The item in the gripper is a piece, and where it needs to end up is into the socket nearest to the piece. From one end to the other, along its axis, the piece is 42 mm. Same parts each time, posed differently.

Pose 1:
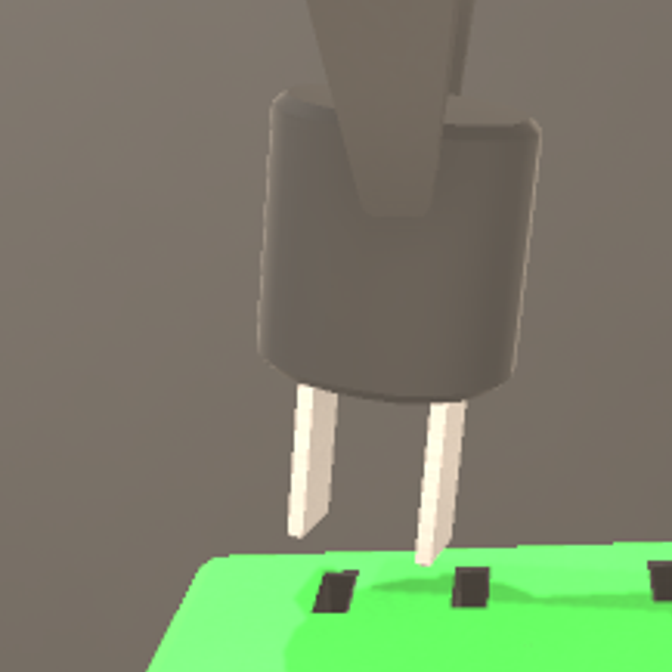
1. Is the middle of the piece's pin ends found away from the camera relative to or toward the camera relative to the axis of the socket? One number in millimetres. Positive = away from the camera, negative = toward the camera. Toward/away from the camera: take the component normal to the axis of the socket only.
3.5
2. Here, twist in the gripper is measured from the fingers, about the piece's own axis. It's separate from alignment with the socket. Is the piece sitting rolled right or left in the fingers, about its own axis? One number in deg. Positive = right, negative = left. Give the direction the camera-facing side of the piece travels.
-14.2
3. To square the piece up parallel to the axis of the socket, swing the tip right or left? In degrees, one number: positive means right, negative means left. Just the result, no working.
8.8

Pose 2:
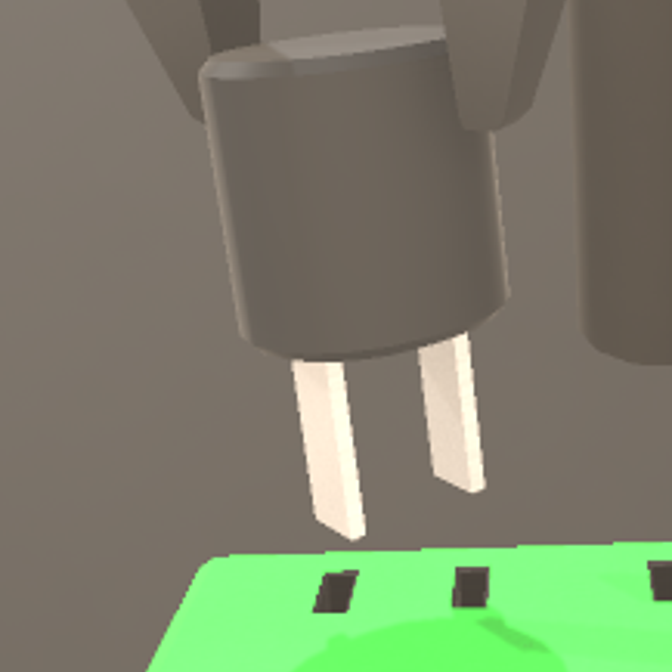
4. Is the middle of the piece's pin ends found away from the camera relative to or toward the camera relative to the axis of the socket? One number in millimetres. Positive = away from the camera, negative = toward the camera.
-1.7
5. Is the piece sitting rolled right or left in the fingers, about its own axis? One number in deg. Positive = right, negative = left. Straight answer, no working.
-28.5
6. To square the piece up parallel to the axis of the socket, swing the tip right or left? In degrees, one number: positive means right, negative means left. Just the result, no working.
-3.2

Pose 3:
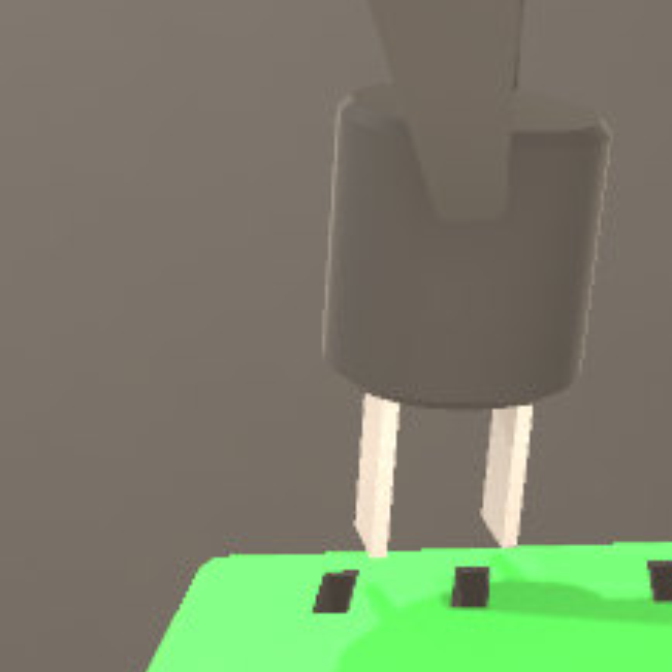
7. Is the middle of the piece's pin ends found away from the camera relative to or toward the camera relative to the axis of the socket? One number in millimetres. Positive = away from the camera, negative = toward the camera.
2.7
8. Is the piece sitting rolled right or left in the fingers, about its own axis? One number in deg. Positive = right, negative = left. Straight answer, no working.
20.6
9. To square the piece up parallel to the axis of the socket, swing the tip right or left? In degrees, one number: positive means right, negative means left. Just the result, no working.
8.1

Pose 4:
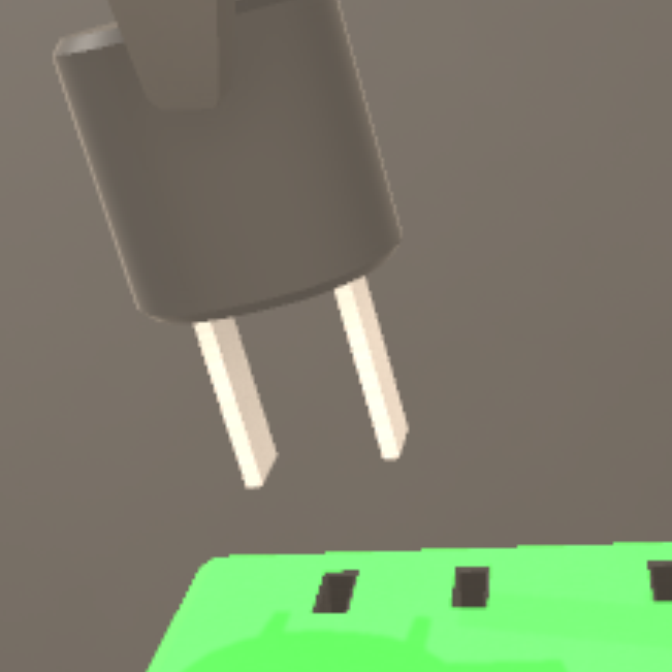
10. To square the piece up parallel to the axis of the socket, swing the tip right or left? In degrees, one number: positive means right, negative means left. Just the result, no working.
-11.1

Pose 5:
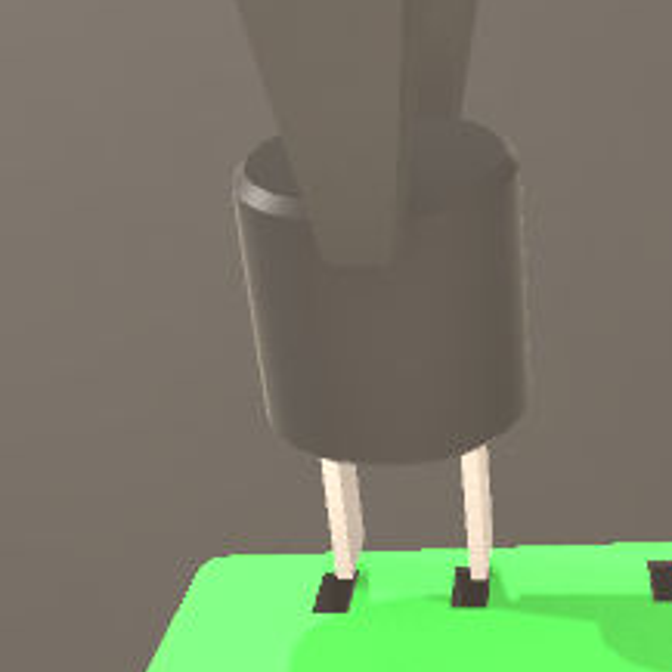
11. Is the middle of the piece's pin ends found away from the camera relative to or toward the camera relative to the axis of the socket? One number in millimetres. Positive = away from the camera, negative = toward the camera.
3.5
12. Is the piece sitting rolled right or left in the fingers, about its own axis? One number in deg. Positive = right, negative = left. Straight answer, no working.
0.1
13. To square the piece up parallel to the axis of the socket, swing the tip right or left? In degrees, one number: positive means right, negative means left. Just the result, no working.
-1.6
